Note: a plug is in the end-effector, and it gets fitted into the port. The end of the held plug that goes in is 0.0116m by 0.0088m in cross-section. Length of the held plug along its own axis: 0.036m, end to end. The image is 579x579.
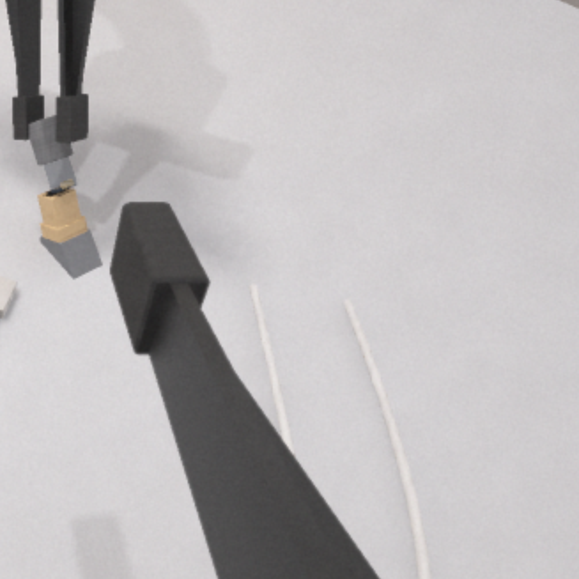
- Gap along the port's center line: 0.0026 m
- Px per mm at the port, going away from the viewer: 0.5
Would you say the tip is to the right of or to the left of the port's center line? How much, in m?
0.0047 m right
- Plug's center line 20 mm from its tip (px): (52, 150)
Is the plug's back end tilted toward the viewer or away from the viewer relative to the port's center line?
Away
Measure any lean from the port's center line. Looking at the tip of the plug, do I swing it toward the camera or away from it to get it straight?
Away
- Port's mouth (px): (56, 192)
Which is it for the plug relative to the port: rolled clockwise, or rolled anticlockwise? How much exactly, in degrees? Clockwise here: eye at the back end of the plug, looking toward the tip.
Unclear from this view: probably between 10 deg clockwise and 26 deg anticlockwise. I'd look again from closer, or from another side.
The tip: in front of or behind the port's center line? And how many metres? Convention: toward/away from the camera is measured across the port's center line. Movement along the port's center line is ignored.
Unclear from this view: probably between 0.0180 m in front and 0.0040 m in front. I'd look again from closer, or from another side.
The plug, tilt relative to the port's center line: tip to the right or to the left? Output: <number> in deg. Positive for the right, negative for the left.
+5
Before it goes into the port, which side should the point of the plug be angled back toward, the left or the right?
It should be angled back toward the left.
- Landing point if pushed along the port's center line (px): (65, 193)
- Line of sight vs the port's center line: 74 deg
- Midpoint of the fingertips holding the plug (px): (49, 138)
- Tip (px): (64, 188)
